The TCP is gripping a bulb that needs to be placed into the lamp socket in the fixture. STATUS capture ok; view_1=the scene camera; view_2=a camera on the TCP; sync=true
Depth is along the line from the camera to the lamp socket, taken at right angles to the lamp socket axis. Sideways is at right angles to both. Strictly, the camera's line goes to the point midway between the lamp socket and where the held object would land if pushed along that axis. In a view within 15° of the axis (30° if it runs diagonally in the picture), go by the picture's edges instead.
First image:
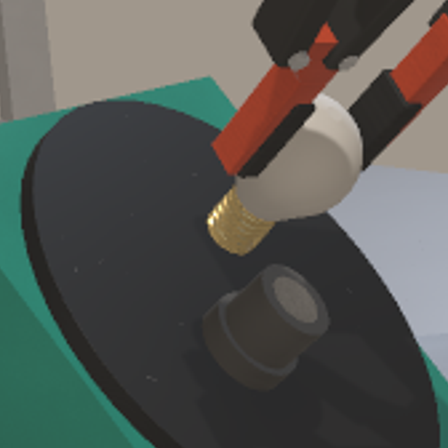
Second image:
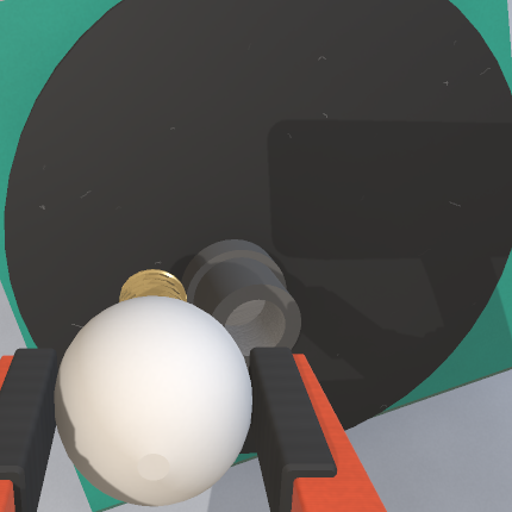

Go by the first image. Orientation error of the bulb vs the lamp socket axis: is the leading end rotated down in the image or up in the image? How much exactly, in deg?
3.8° down

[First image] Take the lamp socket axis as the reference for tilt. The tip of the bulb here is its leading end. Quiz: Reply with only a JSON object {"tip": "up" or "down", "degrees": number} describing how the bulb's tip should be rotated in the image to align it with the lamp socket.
{"tip": "up", "degrees": 3.8}
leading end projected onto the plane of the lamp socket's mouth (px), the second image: (147, 280)
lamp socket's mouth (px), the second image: (254, 328)
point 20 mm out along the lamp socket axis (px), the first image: (346, 253)
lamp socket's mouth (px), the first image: (295, 299)
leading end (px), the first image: (229, 233)
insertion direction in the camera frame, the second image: [-0.16, -0.28, 0.95]

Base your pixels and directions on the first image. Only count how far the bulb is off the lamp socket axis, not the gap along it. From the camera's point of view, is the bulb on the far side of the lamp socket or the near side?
The near side

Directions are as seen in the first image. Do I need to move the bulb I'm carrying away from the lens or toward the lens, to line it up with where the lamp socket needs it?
I need to move it away from the lens.
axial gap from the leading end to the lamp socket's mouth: 8 mm

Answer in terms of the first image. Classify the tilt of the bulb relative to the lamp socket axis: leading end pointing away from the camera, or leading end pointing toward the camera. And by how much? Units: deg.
7.7° away

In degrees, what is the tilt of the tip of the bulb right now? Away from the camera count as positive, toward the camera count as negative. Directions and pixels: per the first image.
+7.7°

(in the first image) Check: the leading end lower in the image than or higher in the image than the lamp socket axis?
higher

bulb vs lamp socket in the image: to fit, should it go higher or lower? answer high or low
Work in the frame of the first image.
low
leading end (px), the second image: (153, 298)
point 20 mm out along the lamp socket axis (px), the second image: (285, 379)
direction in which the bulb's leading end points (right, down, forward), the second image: [-0.01, -0.29, 0.96]
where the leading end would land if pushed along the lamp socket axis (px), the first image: (208, 253)
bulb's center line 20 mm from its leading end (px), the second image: (153, 353)
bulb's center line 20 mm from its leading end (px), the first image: (273, 183)

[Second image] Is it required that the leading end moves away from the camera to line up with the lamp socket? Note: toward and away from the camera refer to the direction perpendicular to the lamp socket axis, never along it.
yes
